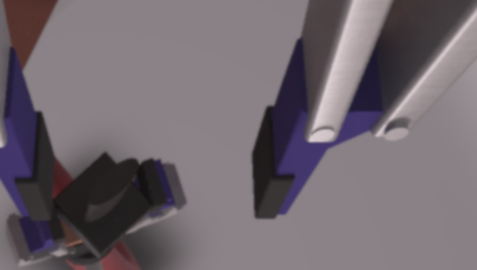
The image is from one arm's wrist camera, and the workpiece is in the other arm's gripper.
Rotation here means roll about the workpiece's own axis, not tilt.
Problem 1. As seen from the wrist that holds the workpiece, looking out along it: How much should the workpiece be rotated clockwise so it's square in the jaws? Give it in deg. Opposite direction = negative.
-24
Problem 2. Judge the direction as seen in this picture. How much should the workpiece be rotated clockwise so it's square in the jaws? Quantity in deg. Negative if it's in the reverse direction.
24
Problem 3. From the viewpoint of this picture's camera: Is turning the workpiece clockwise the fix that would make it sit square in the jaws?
Yes
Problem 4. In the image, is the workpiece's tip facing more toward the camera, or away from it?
Toward
